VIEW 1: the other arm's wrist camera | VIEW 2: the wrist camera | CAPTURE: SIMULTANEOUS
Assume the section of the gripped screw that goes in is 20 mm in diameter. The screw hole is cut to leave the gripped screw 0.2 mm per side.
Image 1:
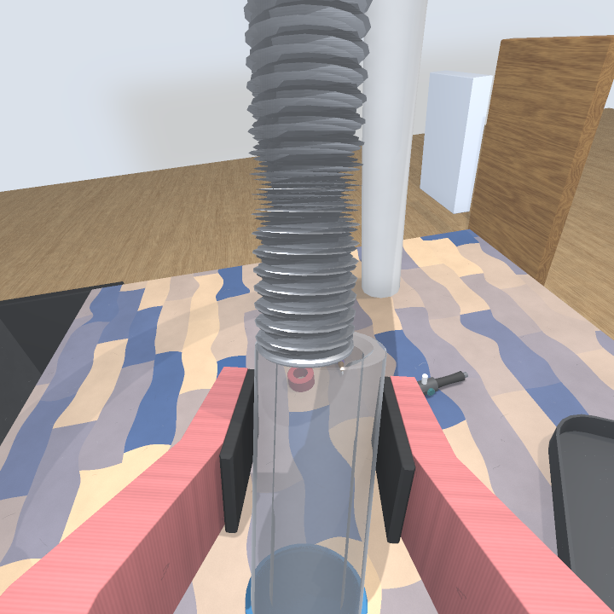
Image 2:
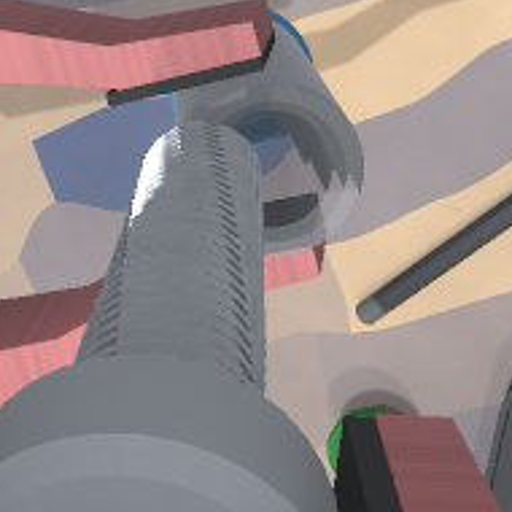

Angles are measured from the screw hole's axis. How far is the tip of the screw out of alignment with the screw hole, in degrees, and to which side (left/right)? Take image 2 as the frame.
5 degrees, right

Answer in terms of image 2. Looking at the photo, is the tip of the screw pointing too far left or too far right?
It's pointing too far right.

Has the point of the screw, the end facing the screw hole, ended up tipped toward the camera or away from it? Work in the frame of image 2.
Away from it

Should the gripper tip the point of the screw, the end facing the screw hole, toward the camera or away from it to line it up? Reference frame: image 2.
Toward the camera

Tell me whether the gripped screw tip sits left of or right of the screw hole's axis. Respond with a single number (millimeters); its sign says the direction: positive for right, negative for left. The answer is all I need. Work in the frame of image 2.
-11.1
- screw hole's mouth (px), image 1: (320, 343)
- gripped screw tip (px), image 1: (305, 347)
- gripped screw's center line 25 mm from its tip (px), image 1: (306, 221)
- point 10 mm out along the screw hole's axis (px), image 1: (323, 301)
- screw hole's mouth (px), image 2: (271, 173)
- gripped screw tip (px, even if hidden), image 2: (202, 177)
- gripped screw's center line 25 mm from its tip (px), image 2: (194, 226)
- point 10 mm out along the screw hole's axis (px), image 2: (278, 192)
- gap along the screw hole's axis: 2.5 mm
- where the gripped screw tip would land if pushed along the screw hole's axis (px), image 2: (201, 173)
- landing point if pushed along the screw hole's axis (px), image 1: (304, 359)

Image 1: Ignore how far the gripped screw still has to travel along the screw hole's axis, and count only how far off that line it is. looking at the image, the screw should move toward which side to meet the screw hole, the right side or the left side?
the right side

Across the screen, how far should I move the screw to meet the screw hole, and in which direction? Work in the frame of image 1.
3.3 mm to the right

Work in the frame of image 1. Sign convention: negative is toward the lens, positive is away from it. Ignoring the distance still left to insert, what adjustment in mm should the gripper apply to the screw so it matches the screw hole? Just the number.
11.0

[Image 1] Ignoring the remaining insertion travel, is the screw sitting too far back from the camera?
No.
